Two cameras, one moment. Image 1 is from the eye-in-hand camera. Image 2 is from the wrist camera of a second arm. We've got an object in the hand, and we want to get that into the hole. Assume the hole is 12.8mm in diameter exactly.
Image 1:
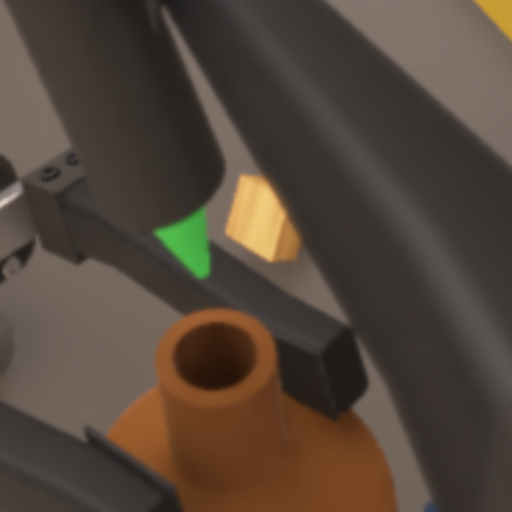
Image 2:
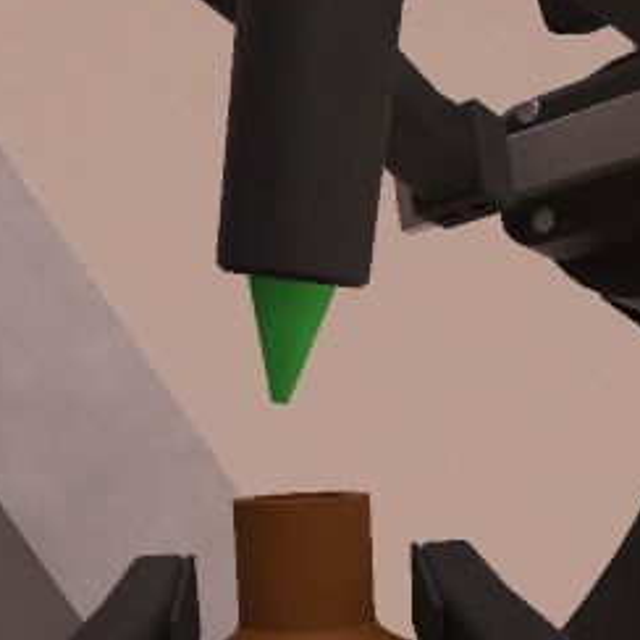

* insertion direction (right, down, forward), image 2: [0.04, 1.00, 0.09]
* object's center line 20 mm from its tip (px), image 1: (154, 162)
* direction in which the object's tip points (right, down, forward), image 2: [-0.12, 0.96, 0.24]
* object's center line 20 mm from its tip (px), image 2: (296, 240)
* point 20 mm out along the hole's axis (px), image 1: (197, 245)
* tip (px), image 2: (279, 402)
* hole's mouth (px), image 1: (214, 355)

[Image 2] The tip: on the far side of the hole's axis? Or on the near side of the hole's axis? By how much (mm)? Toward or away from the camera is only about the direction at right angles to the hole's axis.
2.6 mm to the near side
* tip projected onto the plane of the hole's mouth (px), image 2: (284, 498)

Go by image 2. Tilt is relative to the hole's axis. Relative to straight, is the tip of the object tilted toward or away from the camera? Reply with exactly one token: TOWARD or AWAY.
AWAY

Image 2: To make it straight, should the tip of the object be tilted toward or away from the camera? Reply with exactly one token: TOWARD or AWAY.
TOWARD
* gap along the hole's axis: 12.3 mm

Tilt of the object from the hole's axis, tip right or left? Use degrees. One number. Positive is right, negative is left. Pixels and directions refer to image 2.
-9

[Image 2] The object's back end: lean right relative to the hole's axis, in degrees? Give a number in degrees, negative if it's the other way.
9
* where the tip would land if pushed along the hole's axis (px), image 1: (212, 337)
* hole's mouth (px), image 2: (301, 496)
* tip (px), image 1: (202, 271)
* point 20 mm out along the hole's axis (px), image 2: (294, 343)
